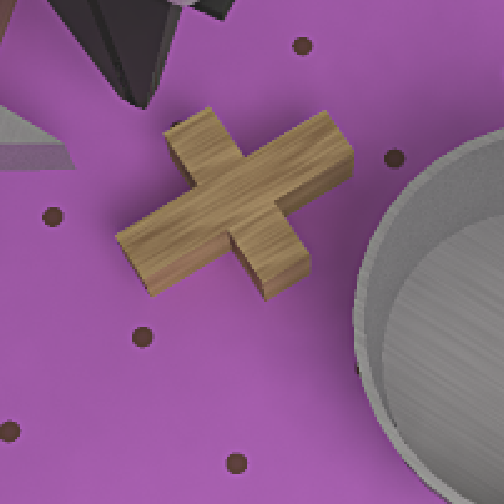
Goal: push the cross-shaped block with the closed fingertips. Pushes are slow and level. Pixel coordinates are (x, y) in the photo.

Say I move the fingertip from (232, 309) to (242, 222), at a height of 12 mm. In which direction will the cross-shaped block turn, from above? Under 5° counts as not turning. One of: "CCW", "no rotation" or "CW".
CCW
